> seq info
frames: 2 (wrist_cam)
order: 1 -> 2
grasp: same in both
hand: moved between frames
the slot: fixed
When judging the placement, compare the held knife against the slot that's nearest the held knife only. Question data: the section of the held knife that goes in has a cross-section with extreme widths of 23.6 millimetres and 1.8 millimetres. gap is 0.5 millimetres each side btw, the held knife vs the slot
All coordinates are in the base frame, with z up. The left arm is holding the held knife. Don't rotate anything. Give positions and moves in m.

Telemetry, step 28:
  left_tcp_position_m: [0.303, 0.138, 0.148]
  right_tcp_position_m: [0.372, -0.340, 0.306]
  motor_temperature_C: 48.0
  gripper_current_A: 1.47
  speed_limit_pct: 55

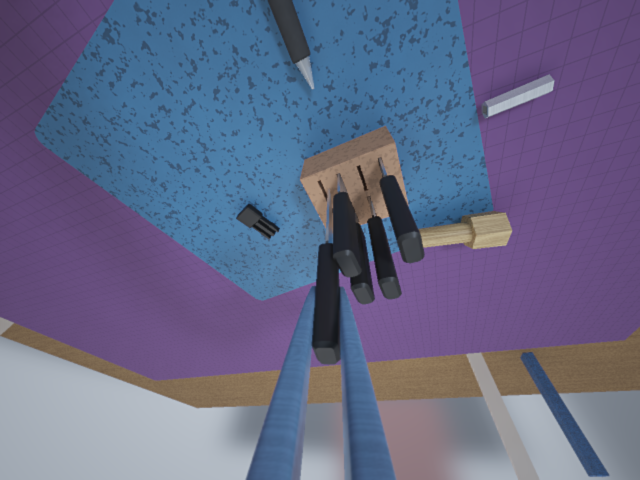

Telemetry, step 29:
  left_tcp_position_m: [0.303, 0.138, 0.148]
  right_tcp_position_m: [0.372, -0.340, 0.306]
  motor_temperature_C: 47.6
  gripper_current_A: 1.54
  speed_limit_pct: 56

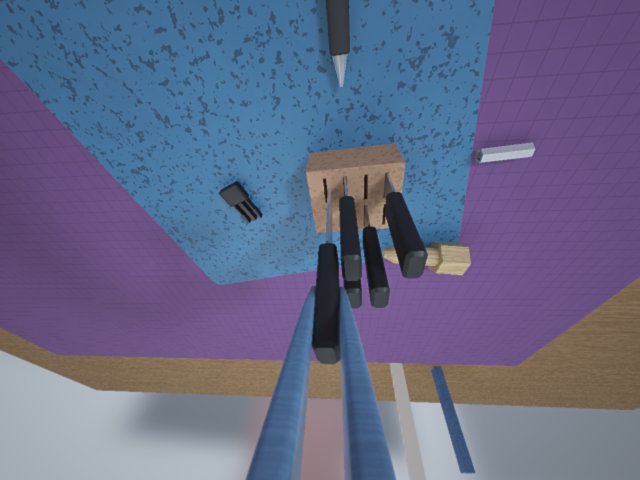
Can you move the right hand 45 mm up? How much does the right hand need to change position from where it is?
[0.000, 0.000, 0.045]

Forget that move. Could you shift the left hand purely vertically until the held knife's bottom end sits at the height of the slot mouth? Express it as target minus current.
[0.000, 0.000, -0.003]
